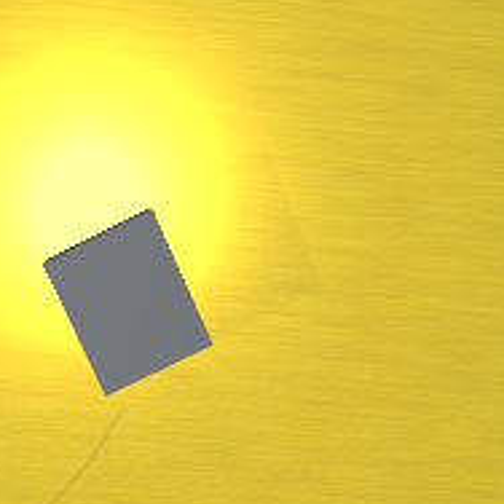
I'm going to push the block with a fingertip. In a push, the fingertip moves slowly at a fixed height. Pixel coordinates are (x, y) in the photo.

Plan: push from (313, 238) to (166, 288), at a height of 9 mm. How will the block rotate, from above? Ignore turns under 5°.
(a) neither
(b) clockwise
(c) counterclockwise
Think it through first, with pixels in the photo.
In the photo, it goes mostly left.
The center of mass is at (127, 302).
The push's line passes through the center of mass.
Pushing left, through the center of mass, slides it with almost no turn.
Answer: a
